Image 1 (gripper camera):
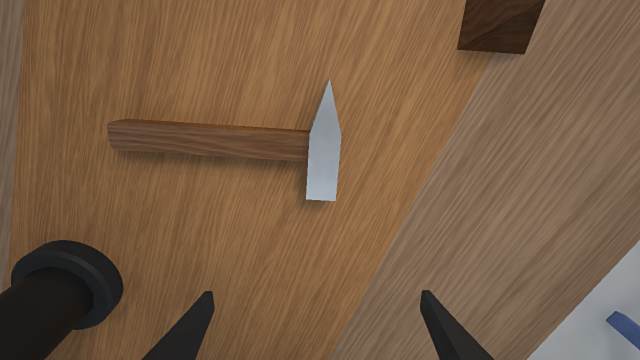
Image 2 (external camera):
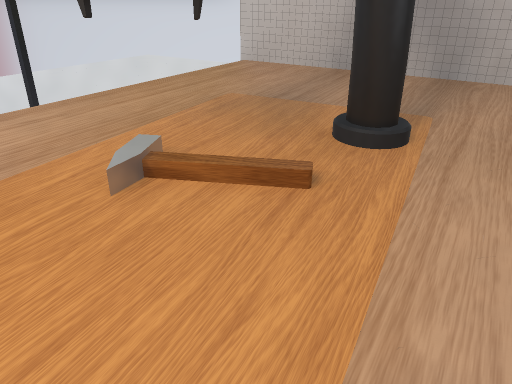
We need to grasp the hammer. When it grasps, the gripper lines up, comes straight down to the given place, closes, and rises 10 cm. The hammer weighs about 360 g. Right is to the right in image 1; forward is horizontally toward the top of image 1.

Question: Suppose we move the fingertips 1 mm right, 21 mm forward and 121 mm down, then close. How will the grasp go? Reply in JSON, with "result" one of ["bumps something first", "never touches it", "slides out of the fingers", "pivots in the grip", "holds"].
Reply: {"result": "holds"}

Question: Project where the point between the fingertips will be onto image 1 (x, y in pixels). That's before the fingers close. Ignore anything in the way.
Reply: (318, 174)

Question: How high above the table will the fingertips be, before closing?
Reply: 10 mm

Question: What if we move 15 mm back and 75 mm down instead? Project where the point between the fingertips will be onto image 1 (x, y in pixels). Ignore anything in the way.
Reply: (317, 243)

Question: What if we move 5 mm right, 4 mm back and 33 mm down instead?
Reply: (325, 263)
